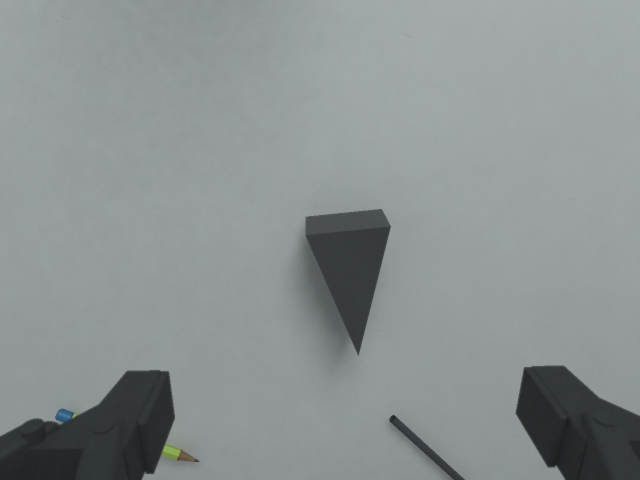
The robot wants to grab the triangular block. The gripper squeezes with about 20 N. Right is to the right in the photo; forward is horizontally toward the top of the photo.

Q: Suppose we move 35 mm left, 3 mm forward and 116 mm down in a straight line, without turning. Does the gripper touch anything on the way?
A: Yes
